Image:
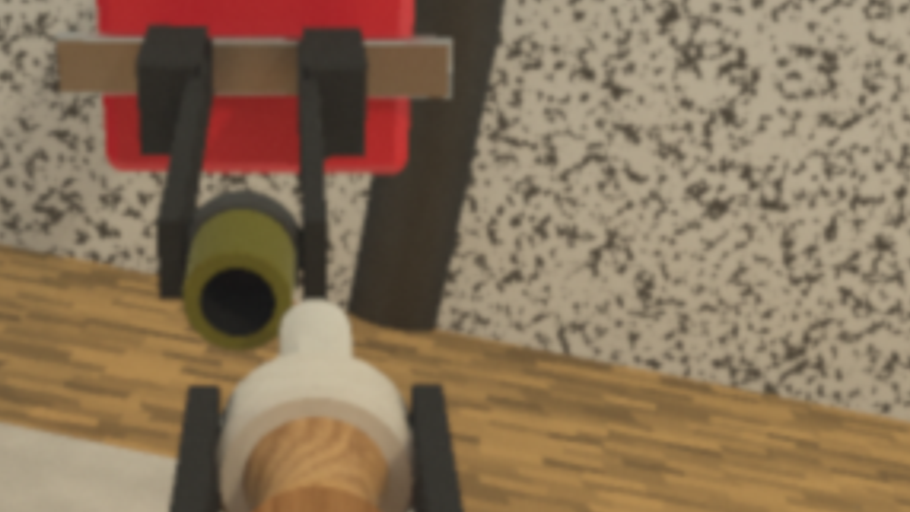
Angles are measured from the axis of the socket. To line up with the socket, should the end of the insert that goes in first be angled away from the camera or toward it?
toward
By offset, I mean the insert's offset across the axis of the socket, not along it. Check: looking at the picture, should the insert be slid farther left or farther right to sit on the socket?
Farther left
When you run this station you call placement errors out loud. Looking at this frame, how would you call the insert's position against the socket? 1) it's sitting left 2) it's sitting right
2
